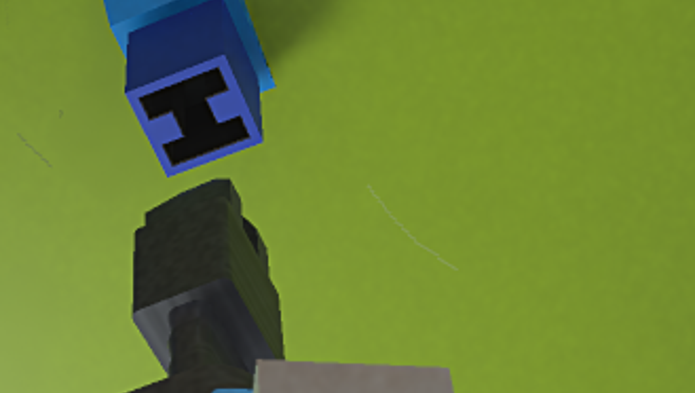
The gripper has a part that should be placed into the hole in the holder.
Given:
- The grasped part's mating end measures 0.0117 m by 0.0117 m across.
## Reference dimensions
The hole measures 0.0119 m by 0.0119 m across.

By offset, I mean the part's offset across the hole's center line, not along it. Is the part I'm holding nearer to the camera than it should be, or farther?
It's nearer than it should be.

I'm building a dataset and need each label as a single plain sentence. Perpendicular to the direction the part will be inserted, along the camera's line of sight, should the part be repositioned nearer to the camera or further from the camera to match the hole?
It should be repositioned further from the camera.

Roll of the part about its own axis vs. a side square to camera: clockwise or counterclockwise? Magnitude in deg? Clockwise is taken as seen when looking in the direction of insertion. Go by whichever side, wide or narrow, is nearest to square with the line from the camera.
23° counterclockwise

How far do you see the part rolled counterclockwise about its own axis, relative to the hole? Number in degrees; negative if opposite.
2

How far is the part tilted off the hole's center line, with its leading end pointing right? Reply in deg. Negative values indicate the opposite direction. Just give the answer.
-1

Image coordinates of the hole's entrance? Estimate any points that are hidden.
(194,118)

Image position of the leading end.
(205,199)

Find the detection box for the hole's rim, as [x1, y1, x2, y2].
[142, 71, 246, 162]

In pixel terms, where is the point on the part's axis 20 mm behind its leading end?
(208,294)

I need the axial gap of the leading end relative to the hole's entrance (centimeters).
2.41

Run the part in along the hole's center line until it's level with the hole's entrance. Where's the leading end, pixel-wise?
(203,102)

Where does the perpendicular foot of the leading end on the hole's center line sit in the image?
(196,216)
